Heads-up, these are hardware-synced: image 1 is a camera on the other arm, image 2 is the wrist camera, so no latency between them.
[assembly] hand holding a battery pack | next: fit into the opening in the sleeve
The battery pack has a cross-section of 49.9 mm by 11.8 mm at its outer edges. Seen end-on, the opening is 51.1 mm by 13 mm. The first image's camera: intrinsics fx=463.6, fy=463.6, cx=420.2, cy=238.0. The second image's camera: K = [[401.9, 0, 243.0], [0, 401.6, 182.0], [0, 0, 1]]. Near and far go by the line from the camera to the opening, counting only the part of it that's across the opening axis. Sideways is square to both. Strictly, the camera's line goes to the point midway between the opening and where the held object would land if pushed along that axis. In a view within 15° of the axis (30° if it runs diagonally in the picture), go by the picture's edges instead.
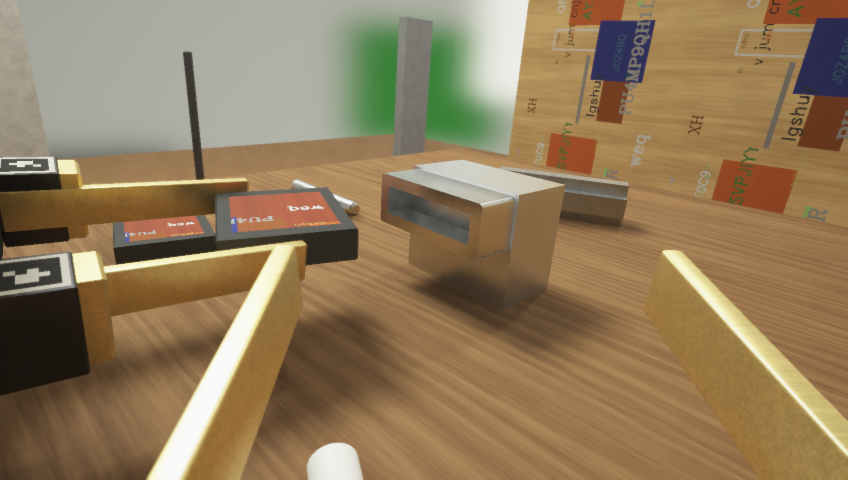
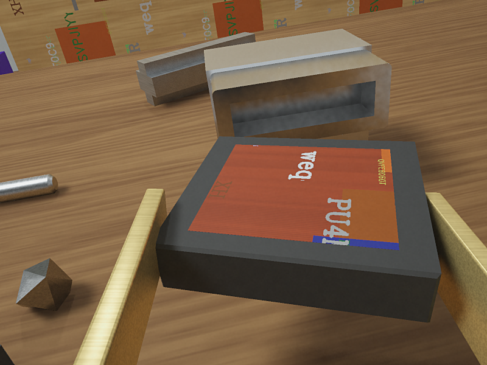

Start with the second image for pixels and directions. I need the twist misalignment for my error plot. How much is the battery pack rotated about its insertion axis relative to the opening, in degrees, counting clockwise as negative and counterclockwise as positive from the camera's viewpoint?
-2°
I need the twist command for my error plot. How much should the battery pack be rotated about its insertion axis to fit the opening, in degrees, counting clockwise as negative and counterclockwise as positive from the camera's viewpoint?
2°
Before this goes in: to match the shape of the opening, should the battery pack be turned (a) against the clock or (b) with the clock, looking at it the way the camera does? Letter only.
a
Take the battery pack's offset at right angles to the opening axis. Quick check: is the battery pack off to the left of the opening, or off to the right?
It's off to the left.
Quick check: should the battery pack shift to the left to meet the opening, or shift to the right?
It should shift to the right.
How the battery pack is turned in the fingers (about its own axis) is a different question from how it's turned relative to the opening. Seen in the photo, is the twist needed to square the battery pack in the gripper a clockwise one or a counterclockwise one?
It's a clockwise twist.
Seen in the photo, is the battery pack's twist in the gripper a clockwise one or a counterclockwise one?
It's a counterclockwise twist.
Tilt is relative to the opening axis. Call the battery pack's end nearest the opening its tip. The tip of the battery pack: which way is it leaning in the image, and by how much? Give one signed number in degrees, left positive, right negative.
-19°
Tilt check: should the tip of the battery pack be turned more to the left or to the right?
left
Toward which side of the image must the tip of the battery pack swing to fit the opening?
Left
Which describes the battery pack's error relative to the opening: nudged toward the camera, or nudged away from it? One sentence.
It's nudged toward the camera.
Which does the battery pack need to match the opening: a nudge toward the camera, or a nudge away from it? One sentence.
It needs a nudge away from the camera.
